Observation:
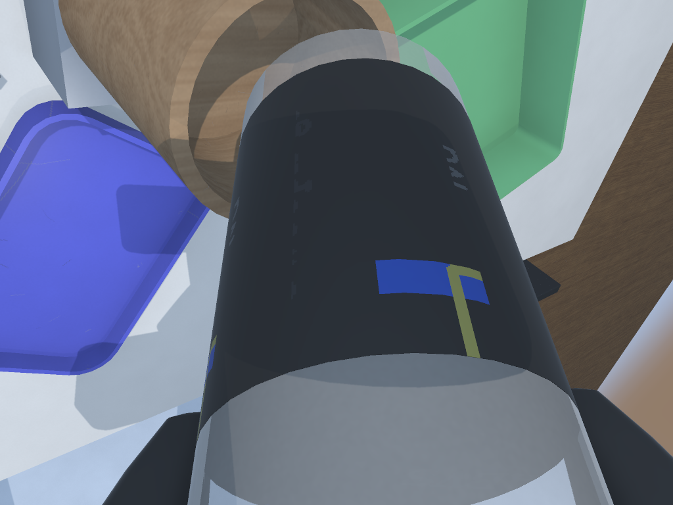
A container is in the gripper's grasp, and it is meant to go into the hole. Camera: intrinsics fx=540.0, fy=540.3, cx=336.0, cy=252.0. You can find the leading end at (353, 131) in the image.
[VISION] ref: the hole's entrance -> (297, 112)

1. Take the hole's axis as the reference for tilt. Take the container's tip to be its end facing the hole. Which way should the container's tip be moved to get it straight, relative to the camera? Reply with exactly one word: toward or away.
toward
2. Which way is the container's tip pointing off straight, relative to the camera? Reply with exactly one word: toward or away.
away
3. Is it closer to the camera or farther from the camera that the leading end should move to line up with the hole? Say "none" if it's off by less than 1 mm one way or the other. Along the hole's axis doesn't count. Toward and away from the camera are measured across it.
closer
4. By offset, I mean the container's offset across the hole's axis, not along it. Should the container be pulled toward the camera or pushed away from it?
pulled
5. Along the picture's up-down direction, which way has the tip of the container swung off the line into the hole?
Upward
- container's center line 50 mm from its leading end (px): (372, 322)
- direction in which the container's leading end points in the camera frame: [-0.04, -0.72, 0.69]
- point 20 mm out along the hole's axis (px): (349, 152)
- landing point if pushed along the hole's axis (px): (317, 105)
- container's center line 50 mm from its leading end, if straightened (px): (539, 267)
